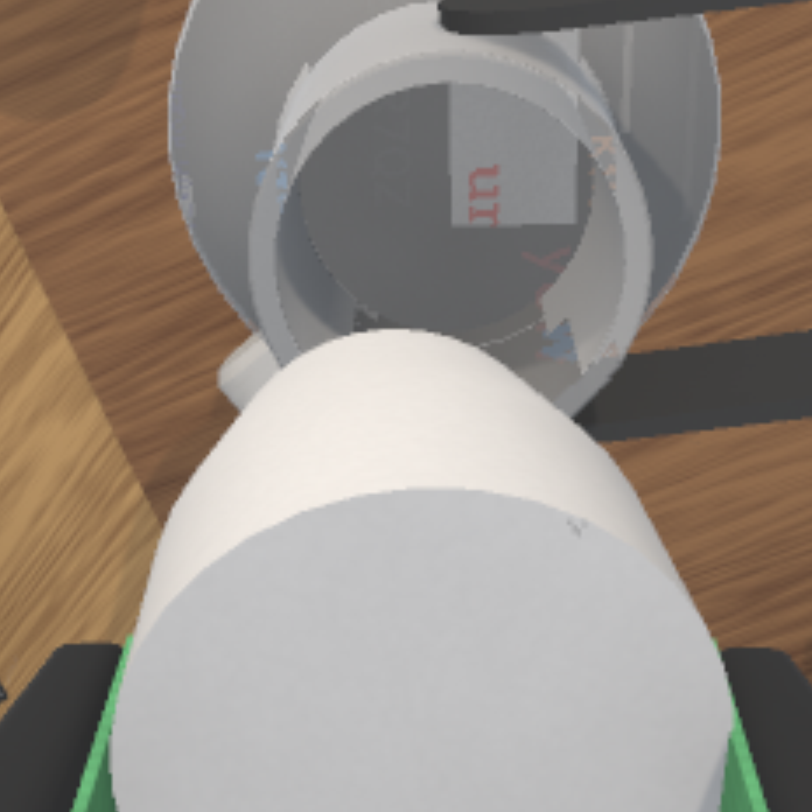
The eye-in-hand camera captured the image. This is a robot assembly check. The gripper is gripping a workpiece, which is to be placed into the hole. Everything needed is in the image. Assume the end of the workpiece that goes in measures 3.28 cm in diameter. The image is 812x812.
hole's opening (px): [450, 268]
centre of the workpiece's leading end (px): [393, 491]
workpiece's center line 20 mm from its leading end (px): [409, 630]
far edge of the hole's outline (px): [448, 435]
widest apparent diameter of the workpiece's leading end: 337 px
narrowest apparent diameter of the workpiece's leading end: 305 px
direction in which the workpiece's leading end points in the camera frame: [-0.07, -0.56, 0.82]
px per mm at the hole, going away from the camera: 10.6

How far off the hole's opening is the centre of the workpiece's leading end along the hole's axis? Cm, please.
Hard to tell from nearly end-on: about 4.20 to 6.00 cm. A look from the side would help.
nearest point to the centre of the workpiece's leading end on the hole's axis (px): [457, 432]
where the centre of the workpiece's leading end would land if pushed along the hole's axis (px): [401, 315]

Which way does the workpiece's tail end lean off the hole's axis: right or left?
right

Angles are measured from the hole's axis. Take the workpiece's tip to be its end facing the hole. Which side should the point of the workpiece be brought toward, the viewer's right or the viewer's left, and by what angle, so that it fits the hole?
The viewer's right, 4°

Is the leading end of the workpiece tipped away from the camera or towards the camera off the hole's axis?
towards

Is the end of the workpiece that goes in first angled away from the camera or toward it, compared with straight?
toward

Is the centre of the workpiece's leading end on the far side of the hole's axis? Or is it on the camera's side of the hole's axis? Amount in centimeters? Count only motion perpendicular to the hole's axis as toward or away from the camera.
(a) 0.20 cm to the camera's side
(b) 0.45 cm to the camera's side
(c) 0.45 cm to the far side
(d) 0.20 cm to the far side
c

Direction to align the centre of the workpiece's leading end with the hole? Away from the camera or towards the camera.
towards
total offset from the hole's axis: 0.65 cm
